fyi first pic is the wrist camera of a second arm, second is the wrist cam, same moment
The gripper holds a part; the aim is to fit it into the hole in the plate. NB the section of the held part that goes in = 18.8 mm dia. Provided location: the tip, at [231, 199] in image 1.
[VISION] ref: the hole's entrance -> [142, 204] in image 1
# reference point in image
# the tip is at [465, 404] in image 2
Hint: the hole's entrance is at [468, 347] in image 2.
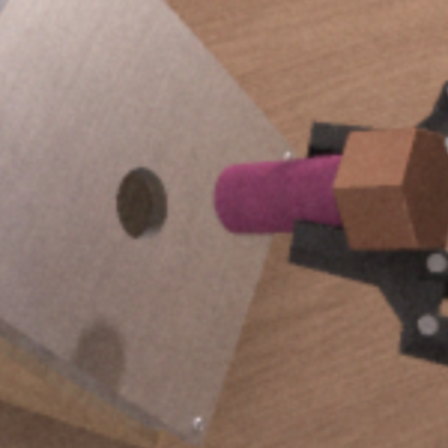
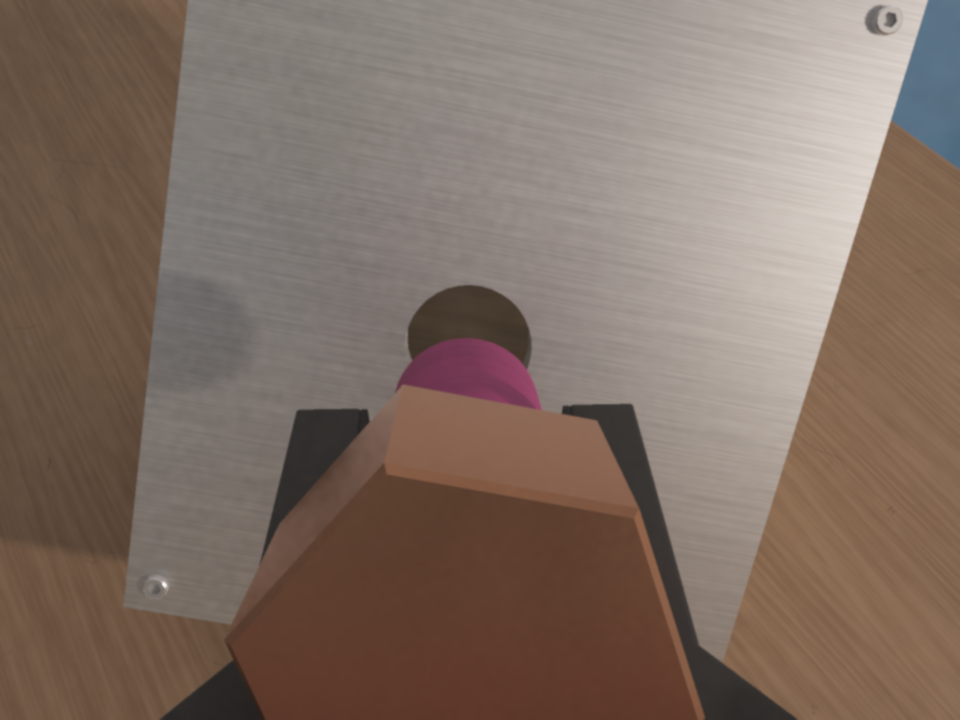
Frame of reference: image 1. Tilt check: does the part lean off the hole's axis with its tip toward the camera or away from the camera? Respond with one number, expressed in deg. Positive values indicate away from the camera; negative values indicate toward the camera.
0
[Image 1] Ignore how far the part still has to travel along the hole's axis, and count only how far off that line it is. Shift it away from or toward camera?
Away
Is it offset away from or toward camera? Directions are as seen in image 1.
Toward
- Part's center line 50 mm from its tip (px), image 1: [396, 191]
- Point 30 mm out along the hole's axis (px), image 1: [222, 199]
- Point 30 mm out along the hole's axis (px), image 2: [470, 401]
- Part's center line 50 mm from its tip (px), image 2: [468, 606]
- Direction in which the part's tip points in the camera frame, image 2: [-0.02, -0.25, 0.97]
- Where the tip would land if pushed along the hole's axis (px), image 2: [464, 343]
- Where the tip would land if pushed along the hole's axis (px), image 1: [140, 205]
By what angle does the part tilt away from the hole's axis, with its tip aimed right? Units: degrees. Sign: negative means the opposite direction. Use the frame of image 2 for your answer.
0
